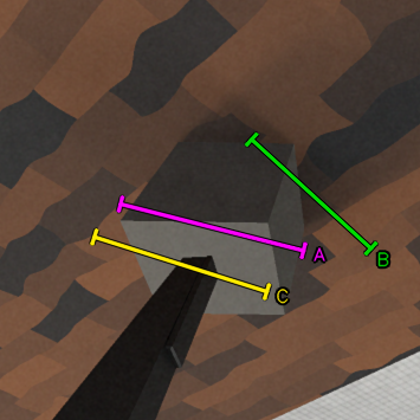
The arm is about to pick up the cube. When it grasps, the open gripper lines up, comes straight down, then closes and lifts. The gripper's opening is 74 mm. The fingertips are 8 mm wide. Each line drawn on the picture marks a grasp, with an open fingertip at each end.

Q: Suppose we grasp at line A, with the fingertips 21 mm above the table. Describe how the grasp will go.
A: It's held firmly, and lifts cleanly.
